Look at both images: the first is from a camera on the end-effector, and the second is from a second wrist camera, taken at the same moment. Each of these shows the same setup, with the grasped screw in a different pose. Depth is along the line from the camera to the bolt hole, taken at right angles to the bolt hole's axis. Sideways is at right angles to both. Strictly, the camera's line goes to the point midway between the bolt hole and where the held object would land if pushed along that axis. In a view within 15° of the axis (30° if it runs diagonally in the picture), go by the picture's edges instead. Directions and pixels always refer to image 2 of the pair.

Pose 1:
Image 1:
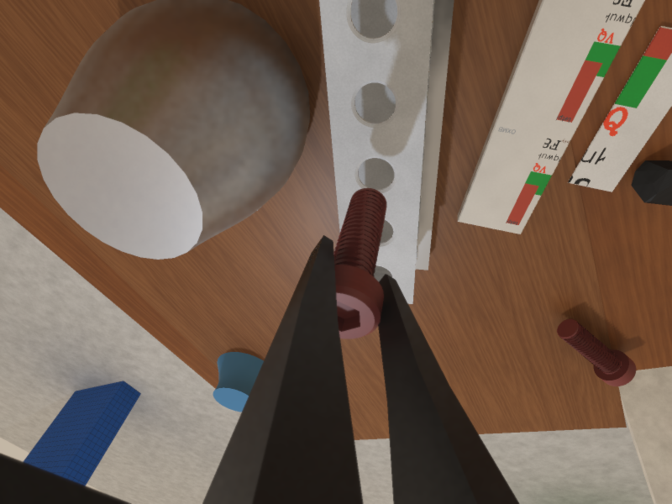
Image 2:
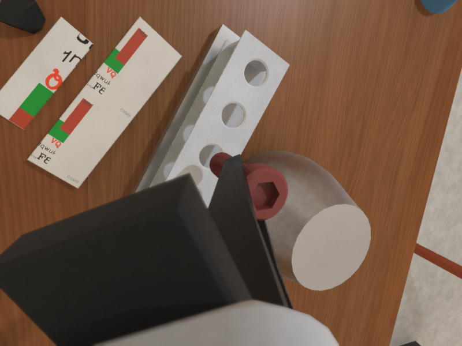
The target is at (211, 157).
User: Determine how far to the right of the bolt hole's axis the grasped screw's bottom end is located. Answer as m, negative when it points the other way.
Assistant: 0.0000
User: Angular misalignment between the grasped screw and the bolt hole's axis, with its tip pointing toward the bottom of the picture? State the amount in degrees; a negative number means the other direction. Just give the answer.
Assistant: 0
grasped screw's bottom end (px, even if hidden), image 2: (220, 164)
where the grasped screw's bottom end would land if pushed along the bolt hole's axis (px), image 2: (211, 157)
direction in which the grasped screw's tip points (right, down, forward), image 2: [-0.34, -0.27, 0.90]

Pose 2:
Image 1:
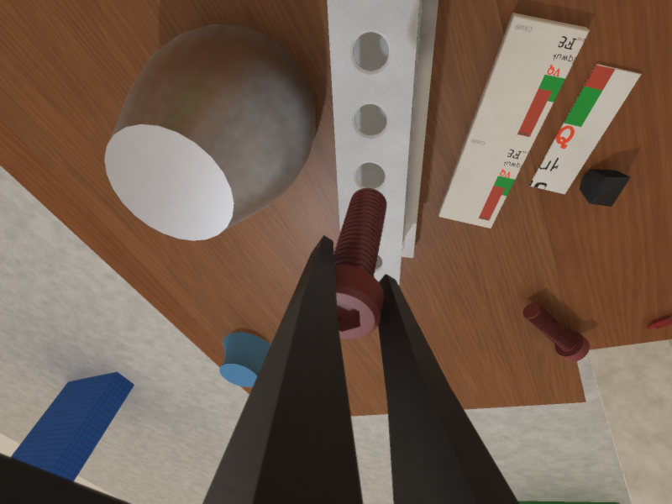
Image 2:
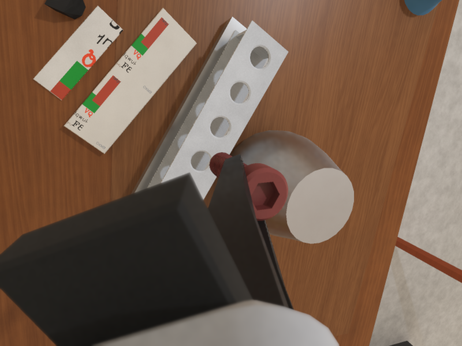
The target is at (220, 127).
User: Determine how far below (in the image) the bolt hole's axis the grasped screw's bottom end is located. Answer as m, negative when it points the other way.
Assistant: 0.0233
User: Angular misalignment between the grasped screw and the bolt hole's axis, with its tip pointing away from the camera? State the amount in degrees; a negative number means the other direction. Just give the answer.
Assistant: 0
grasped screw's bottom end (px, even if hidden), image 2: (220, 164)
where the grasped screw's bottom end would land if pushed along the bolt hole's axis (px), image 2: (198, 147)
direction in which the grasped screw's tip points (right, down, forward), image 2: [-0.34, -0.27, 0.90]

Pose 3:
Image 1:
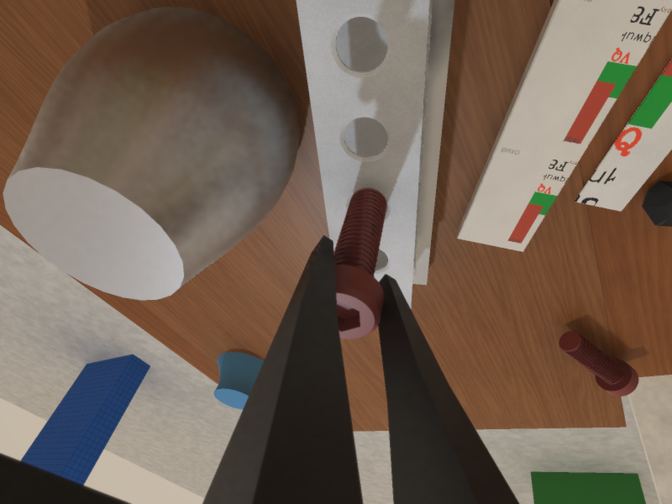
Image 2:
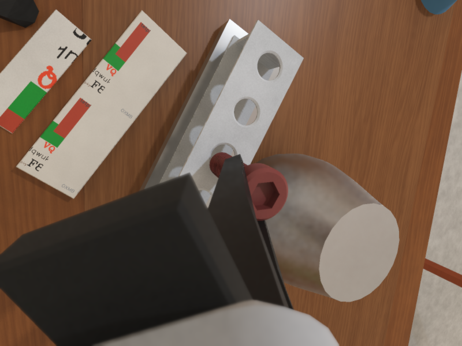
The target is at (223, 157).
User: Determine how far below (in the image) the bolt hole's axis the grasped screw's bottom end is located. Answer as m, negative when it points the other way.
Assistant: 0.0045
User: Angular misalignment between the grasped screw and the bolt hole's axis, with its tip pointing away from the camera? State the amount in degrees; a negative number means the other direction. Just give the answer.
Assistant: 1
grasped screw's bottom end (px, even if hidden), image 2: (220, 164)
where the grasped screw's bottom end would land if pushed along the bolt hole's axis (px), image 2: (219, 163)
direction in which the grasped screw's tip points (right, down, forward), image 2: [-0.34, -0.27, 0.90]

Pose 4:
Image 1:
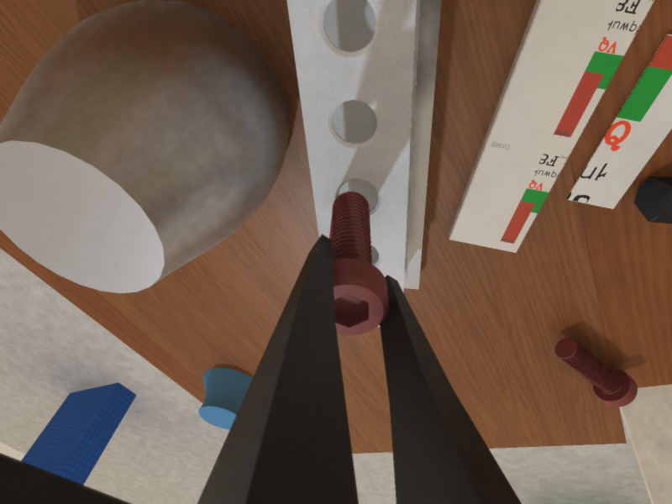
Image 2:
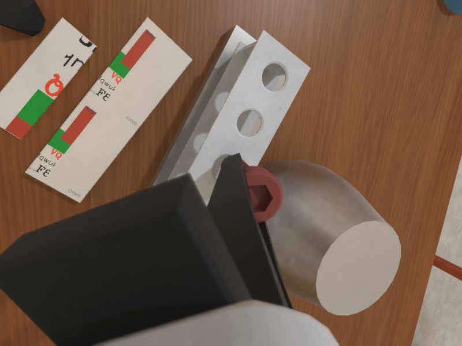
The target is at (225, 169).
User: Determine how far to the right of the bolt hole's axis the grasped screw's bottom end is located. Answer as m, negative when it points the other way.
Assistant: 0.0043
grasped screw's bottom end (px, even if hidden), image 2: (232, 166)
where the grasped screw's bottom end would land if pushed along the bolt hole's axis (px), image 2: (231, 166)
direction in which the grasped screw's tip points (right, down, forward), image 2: [-0.17, -0.26, 0.95]
